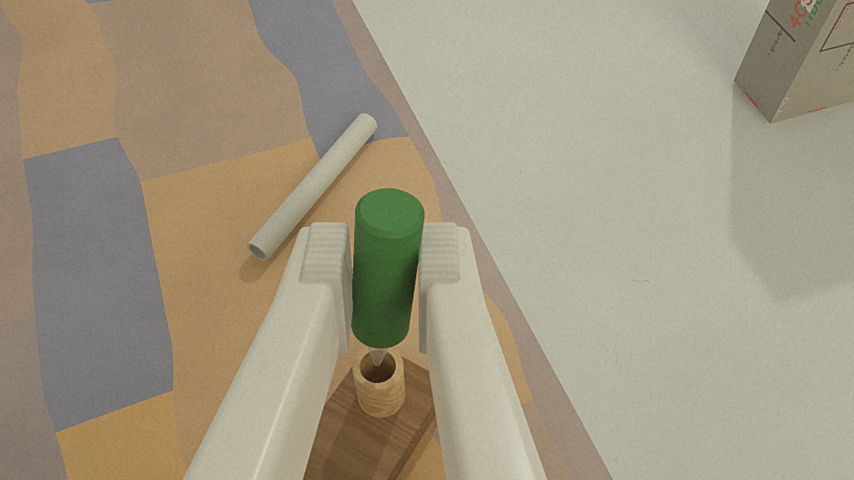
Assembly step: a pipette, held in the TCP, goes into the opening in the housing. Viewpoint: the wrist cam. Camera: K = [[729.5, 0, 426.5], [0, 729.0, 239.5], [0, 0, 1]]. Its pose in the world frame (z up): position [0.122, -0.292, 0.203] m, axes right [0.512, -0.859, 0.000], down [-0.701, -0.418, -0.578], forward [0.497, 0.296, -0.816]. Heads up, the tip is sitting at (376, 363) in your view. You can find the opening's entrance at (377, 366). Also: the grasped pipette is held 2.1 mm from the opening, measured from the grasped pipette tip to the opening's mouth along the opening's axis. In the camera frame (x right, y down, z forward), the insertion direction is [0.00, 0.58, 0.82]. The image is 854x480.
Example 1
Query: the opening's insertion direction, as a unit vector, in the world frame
[0.00, 0.00, -1.00]
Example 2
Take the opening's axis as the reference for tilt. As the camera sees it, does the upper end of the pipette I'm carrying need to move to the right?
No
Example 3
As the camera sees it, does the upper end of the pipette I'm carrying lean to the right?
Yes
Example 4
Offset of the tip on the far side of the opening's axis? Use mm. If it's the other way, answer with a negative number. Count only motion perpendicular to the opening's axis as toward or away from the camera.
-0.1
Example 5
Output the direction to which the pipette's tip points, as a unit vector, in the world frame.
[-0.15, 0.03, -0.99]
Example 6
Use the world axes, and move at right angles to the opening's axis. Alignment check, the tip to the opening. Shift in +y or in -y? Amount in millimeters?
0.0 mm
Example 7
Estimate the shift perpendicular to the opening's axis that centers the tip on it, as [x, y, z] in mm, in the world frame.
[0.2, 0.0, 0.0]
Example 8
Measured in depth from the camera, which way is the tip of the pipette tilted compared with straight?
Toward the camera
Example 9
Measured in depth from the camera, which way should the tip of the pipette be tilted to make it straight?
Away from the camera
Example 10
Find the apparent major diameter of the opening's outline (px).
36 px
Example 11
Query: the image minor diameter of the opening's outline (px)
33 px
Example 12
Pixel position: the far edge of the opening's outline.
(375, 350)
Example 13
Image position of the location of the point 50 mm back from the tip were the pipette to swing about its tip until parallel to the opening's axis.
(362, 253)
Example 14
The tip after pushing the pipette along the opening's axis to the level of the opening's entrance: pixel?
(377, 366)
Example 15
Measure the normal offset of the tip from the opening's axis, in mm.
0.2 mm
